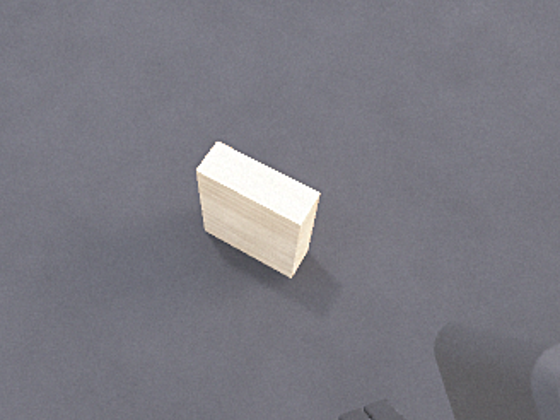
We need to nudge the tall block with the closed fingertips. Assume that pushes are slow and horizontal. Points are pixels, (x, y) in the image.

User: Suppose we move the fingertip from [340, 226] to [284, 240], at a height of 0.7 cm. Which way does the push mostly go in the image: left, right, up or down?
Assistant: left

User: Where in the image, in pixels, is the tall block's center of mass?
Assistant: [256, 213]

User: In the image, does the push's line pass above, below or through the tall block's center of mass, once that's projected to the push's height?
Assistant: Below it

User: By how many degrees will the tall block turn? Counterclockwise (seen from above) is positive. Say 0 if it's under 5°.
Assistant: -20
